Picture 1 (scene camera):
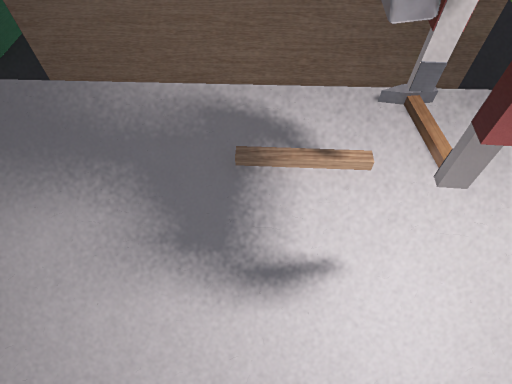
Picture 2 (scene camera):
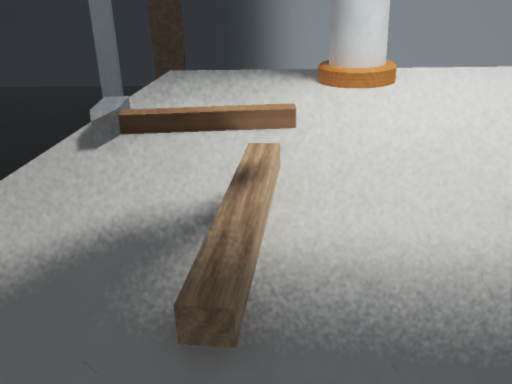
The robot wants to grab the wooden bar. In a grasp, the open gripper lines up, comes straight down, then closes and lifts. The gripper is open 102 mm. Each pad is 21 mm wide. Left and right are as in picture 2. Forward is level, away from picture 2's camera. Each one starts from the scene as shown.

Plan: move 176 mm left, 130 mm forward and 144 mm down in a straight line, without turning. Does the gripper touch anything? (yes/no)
yes

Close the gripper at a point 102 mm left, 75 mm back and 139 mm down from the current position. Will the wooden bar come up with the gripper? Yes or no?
Yes

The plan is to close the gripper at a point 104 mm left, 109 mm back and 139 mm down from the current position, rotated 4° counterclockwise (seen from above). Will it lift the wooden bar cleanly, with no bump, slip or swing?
Yes.

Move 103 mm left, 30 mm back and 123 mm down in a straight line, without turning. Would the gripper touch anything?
No

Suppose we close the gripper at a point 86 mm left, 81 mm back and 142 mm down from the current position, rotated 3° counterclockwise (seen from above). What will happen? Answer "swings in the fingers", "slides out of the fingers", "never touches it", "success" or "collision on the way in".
success

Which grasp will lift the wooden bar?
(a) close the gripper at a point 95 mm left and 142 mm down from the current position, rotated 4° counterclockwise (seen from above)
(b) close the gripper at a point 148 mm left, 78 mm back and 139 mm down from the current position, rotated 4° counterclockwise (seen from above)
(a)

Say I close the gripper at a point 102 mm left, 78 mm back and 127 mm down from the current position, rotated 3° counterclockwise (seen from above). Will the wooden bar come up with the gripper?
No.

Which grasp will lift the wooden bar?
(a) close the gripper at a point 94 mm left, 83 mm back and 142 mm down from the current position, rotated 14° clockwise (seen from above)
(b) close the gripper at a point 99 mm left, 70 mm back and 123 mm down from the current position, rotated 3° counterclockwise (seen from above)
(a)

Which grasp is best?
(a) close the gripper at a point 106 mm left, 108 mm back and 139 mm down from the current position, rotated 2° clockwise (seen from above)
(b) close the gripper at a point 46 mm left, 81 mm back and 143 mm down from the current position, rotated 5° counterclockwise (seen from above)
(a)
